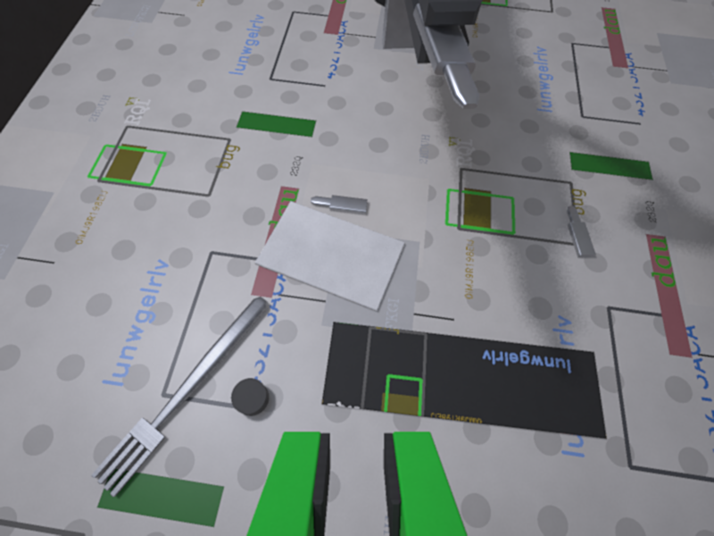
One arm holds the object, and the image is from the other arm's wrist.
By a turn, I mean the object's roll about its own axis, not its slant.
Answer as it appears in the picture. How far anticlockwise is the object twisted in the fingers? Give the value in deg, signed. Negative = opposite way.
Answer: -9
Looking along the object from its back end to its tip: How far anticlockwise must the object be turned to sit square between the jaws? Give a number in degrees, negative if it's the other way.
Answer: -9
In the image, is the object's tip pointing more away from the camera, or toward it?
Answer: toward
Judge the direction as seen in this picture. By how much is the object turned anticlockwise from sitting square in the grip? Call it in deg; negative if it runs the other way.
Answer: -9
